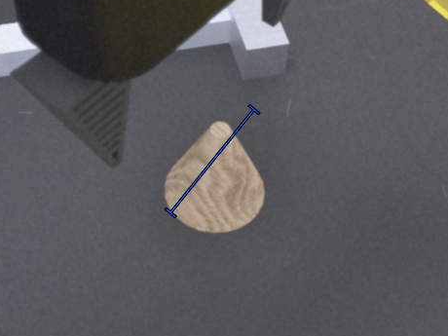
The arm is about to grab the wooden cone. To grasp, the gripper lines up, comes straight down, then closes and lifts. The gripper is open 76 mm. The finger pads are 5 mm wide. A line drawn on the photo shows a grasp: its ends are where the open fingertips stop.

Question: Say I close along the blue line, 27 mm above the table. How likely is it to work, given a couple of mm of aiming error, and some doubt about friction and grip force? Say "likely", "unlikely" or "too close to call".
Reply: likely
